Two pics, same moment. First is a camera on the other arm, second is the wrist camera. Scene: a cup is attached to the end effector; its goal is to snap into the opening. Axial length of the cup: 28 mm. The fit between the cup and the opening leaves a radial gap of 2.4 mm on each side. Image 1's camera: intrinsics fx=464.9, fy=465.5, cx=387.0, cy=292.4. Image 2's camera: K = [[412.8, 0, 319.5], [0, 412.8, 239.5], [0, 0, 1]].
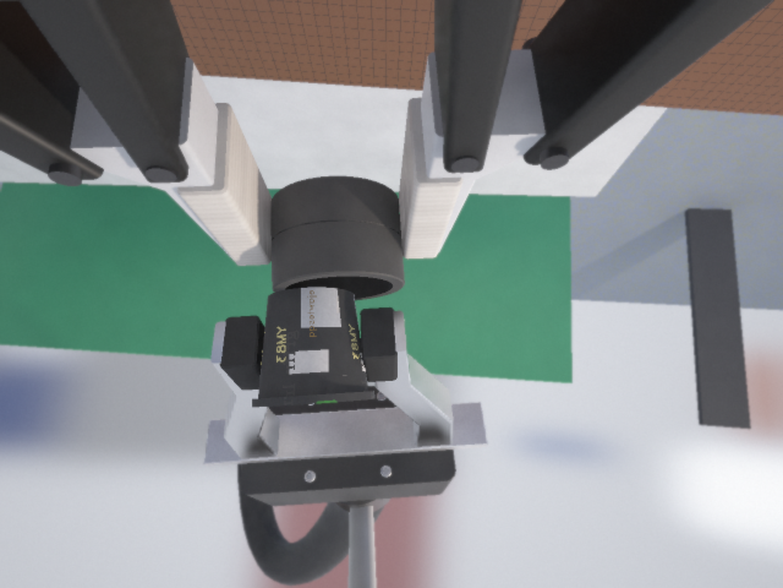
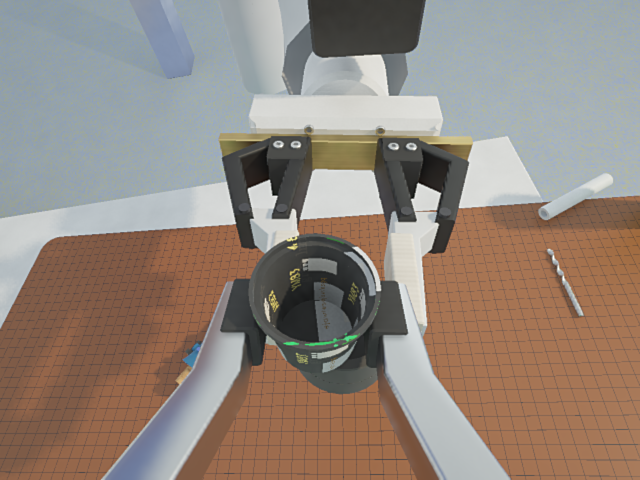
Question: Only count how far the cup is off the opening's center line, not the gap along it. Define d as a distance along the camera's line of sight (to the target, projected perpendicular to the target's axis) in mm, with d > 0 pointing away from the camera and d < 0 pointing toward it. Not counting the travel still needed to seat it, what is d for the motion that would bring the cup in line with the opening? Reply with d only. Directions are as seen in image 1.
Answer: -7.4
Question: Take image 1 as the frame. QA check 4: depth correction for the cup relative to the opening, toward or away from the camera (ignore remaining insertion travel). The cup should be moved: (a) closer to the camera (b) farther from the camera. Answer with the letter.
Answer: a
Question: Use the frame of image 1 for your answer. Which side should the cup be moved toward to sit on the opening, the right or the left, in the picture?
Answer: right
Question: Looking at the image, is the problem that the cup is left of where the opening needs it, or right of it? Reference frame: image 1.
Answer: It's left of it.
